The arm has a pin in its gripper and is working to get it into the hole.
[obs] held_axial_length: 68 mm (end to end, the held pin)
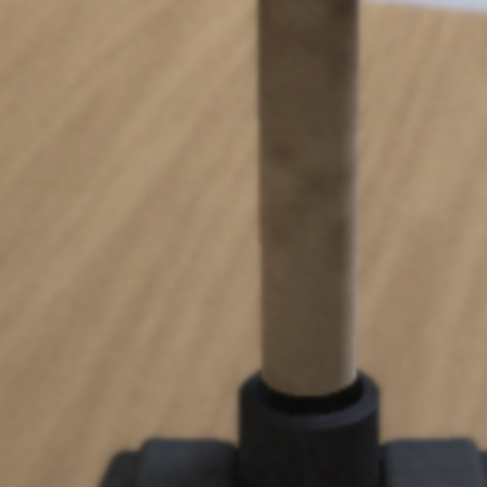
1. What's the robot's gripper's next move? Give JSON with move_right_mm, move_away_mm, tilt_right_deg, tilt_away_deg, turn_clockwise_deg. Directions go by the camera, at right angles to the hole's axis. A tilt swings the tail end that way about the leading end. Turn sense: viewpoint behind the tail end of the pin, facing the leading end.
{"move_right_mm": 0.0, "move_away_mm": 0.1, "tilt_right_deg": 0, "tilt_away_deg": 1, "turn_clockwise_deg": 0}
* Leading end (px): (308, 372)
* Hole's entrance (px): (309, 389)
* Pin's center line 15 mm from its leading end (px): (308, 182)
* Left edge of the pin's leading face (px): (261, 372)
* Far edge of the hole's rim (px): (309, 364)
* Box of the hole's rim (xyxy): [253, 364, 364, 416]
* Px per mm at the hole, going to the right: 13.9
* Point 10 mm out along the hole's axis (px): (309, 266)
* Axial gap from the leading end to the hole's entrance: 1 mm
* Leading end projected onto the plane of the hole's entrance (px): (308, 390)
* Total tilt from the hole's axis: 0.6°
